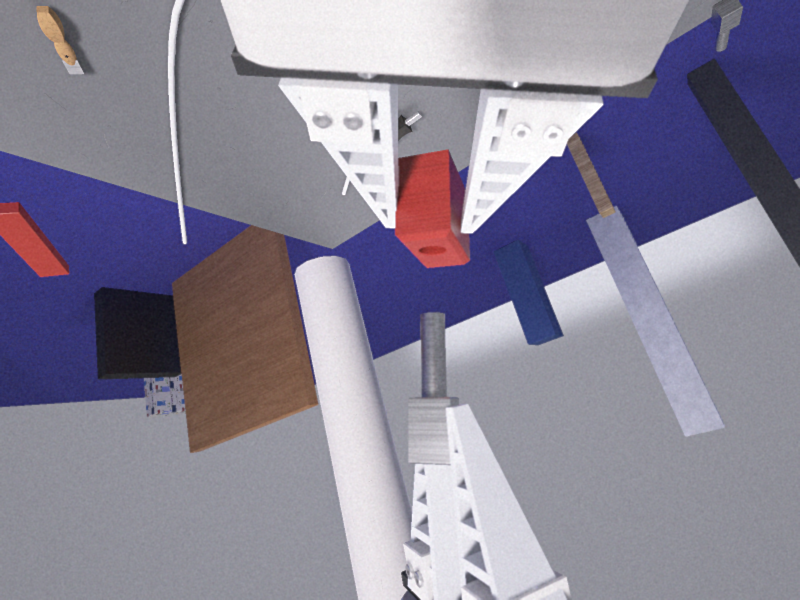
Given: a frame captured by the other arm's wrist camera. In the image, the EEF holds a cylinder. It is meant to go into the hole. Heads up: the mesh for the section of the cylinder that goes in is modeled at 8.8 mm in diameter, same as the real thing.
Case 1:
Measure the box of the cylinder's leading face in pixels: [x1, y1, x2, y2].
[420, 312, 444, 316]
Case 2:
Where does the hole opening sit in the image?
[432, 250]
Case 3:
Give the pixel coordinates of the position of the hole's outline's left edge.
[418, 251]
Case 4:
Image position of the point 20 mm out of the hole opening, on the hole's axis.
[433, 303]
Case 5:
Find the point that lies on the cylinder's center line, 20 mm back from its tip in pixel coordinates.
[433, 371]
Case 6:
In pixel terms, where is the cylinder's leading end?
[432, 314]
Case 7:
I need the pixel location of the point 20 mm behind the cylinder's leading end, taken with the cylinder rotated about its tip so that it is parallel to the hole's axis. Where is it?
[433, 371]
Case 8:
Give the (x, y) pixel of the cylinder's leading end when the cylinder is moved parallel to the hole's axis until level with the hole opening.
[431, 251]
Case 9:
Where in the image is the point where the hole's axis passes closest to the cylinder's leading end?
[433, 314]
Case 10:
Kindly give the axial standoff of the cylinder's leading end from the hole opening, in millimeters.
23.9
